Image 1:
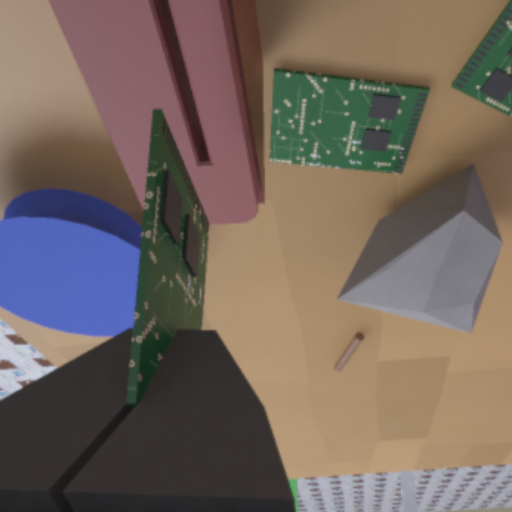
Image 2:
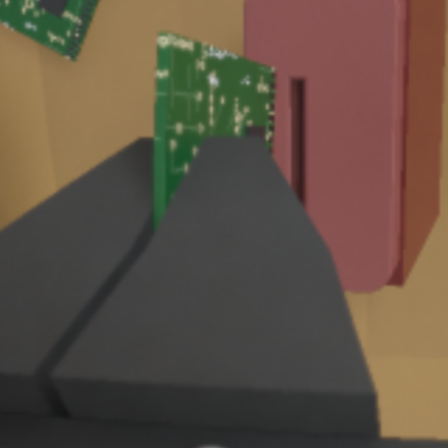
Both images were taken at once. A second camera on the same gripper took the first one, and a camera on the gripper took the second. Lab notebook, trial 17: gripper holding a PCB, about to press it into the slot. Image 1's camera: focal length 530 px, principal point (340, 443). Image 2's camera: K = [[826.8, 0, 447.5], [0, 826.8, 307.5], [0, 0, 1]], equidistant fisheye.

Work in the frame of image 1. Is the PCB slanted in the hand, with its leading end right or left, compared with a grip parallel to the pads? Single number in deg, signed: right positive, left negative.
0
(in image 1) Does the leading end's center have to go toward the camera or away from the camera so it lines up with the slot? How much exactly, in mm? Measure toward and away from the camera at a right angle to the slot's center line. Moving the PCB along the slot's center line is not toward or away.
Toward, 4.7 mm
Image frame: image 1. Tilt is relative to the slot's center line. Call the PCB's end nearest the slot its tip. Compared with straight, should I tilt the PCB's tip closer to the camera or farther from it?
Farther from the camera.
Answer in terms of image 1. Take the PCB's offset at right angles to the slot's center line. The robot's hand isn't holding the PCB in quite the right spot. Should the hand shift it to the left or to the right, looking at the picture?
It should shift it to the left.
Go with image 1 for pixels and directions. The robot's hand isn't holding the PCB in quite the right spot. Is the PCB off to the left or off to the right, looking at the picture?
It's off to the right.
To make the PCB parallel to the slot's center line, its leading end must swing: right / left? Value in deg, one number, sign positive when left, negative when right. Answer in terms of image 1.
1
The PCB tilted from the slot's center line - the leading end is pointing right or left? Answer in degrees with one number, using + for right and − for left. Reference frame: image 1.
1
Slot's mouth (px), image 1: (184, 91)
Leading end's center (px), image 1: (185, 174)
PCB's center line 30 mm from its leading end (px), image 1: (175, 304)
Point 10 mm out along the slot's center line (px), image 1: (183, 124)
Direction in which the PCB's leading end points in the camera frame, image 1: [0.03, -0.99, 0.15]
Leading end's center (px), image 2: (268, 168)
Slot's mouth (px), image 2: (296, 171)
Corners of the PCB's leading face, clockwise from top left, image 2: (268, 69), (276, 69), (270, 266), (262, 266)
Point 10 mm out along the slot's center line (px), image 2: (281, 182)
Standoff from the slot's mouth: 18.7 mm
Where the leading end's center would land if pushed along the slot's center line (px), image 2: (297, 149)
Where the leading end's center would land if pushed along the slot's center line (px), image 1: (188, 111)
